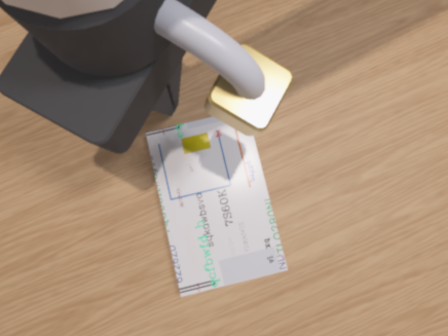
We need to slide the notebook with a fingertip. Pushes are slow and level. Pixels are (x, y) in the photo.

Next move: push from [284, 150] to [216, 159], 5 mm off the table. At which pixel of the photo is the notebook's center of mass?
[215, 199]

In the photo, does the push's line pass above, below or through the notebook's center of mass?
Above it

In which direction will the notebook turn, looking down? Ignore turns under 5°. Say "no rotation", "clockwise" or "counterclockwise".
counterclockwise
